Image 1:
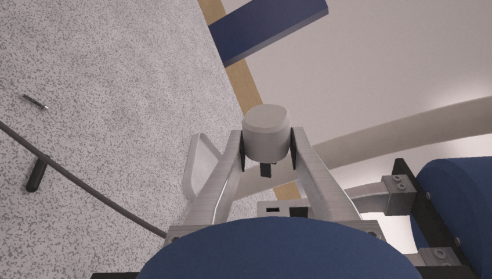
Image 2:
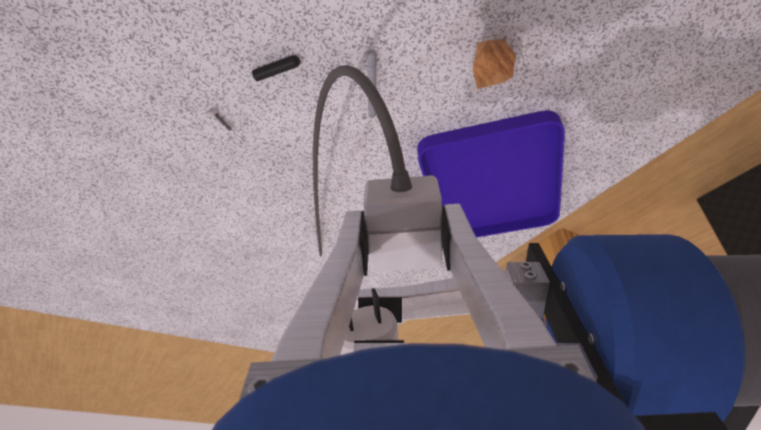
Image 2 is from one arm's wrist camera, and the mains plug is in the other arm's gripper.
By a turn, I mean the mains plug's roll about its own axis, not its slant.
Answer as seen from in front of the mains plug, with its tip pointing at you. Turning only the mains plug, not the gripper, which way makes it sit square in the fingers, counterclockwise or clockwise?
clockwise
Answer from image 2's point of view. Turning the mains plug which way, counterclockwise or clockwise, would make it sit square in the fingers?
clockwise
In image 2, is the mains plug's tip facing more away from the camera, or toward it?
toward
